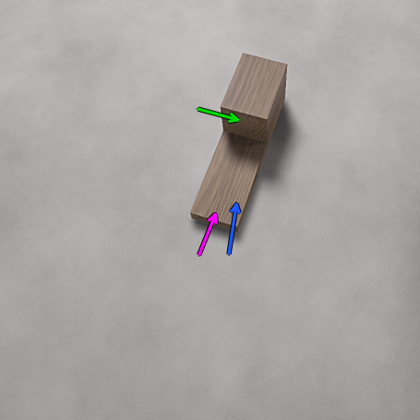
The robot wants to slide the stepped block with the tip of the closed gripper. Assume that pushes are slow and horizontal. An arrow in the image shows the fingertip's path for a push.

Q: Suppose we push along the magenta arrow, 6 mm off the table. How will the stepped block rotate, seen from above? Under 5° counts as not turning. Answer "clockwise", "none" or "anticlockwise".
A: none

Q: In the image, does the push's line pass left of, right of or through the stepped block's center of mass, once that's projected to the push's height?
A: Through it

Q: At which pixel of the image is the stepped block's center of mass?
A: (248, 120)

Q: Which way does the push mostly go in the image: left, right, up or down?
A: up
